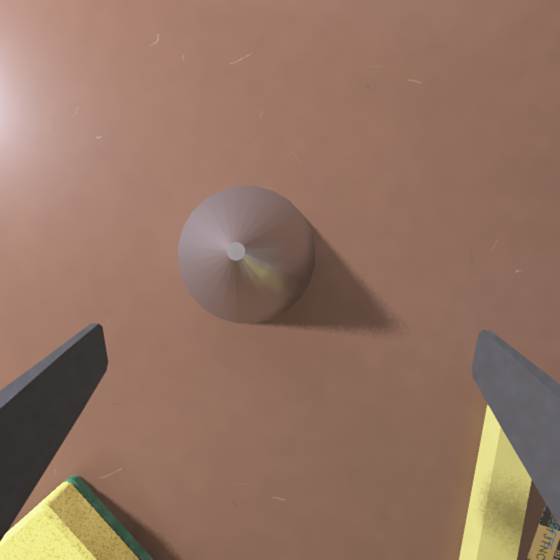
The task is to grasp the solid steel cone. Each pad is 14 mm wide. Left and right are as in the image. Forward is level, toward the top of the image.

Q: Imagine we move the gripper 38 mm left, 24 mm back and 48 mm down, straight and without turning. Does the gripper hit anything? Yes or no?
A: No
